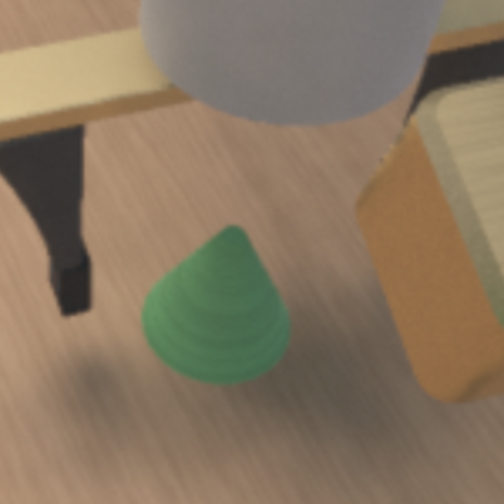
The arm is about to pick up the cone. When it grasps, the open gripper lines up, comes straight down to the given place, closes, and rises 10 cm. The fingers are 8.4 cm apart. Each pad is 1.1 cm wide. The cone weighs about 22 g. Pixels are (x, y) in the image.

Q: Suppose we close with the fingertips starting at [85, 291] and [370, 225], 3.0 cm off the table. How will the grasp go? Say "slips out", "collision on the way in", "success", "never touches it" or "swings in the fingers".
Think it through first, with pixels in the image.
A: Way in: clear.
The fingers overlap it by 1.0 cm from their tips.
Width at the pads: 1.4 cm
Once gripped, the pads press on it about 25° from head-on.
Weight: about 22 g
Center of mass: [220, 297], 0.0 cm horizontally from the middle of where it's gripped
The pads can hold that.
Answer: success
